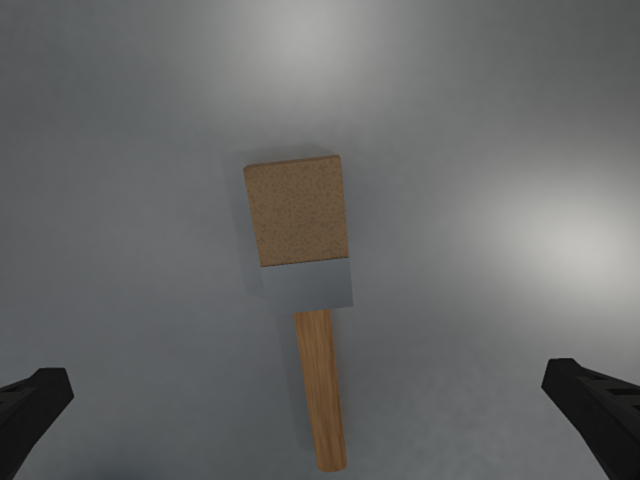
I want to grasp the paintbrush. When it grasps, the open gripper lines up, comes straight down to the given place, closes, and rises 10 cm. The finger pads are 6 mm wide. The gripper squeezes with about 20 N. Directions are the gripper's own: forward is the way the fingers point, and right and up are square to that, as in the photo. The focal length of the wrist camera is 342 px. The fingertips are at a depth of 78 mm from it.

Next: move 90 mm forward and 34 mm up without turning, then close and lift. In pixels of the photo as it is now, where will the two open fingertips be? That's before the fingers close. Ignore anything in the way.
(186, 169) and (431, 168)

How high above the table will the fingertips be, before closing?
4 mm

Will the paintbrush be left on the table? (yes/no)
no
